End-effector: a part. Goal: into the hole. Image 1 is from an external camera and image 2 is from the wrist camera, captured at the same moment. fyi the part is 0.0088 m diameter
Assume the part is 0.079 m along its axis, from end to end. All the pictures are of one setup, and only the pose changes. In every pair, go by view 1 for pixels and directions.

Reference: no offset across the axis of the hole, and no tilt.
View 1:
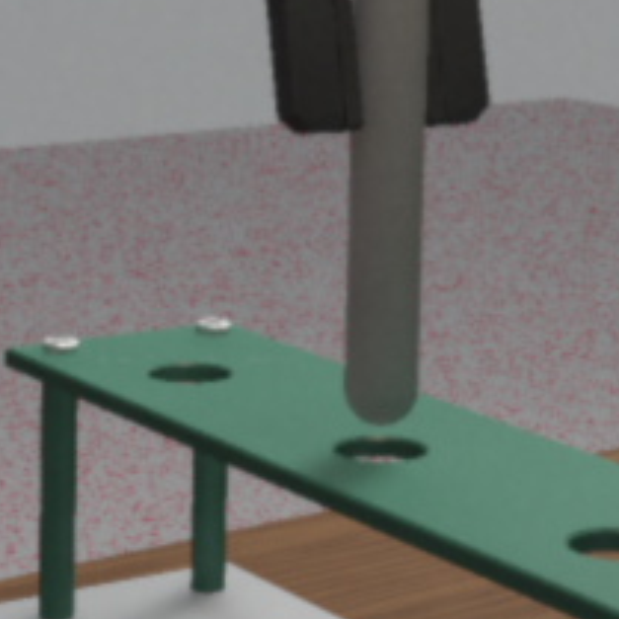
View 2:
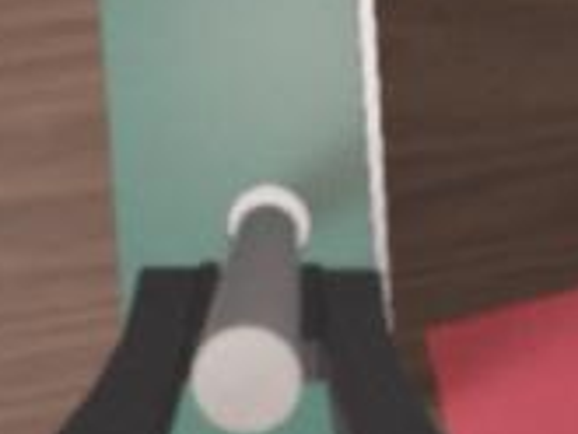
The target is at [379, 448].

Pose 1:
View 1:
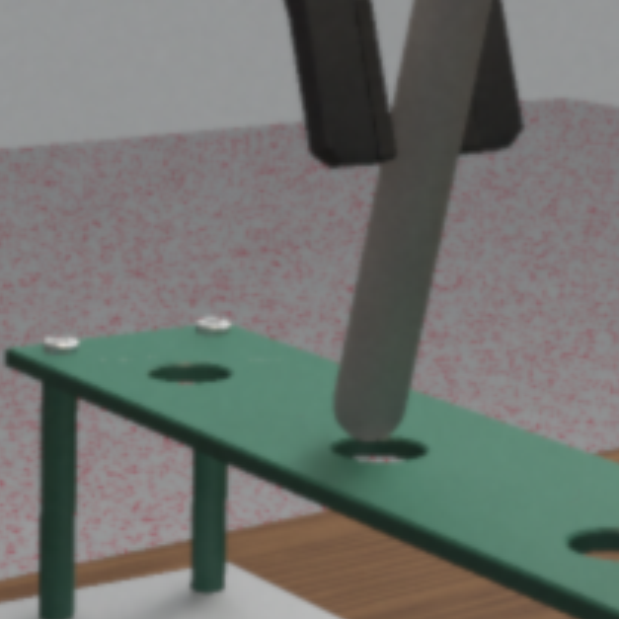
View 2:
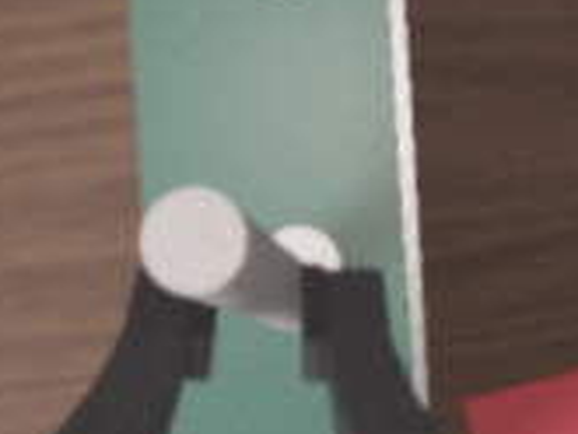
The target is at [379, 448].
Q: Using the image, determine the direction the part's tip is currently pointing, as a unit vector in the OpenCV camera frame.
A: [-0.19, 0.96, 0.20]

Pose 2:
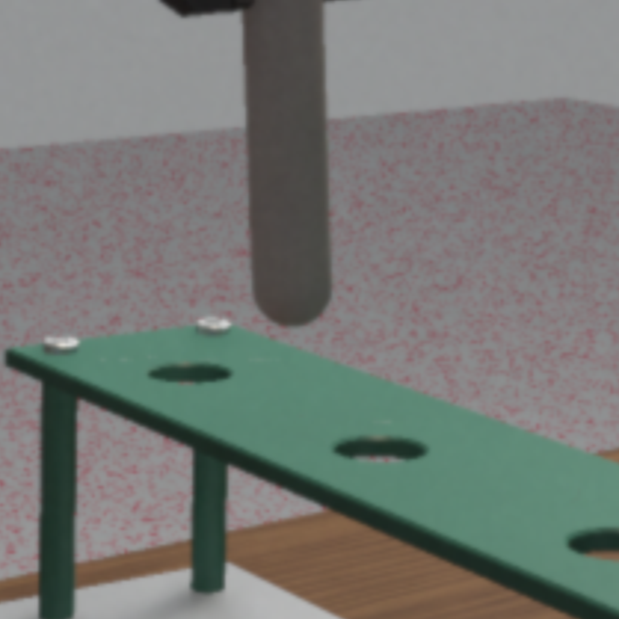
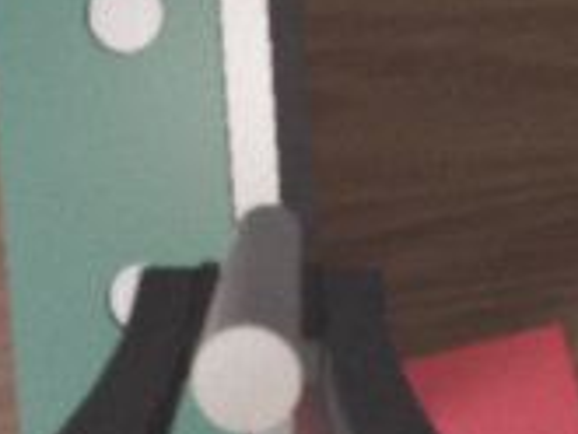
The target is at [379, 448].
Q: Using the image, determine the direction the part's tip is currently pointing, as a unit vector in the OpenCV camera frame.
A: [0.03, 0.99, 0.13]

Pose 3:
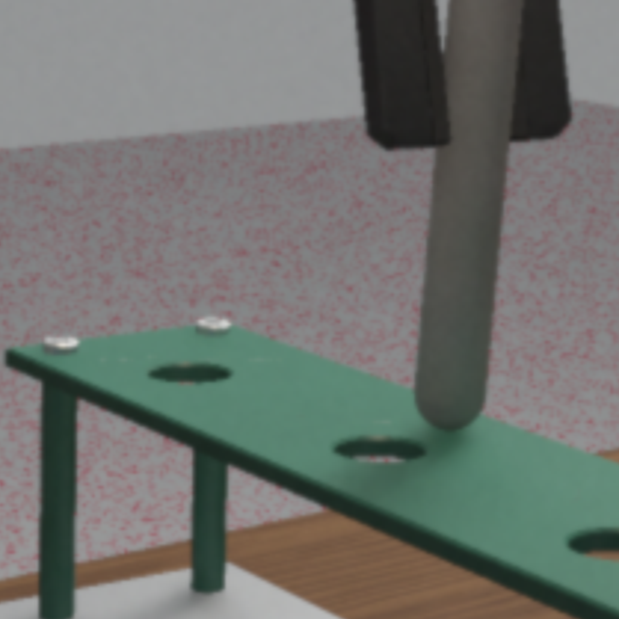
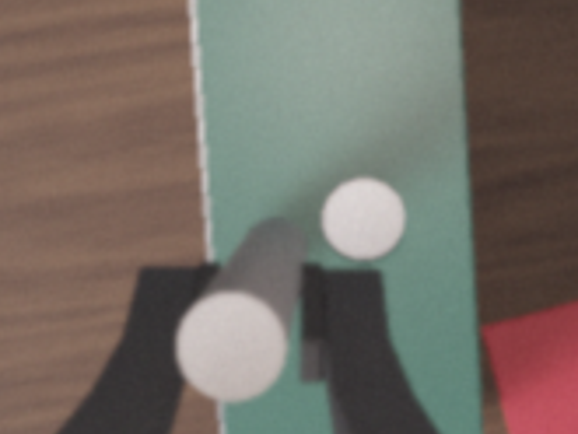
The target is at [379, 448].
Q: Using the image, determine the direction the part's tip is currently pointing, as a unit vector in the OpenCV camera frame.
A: [-0.08, 0.99, 0.12]
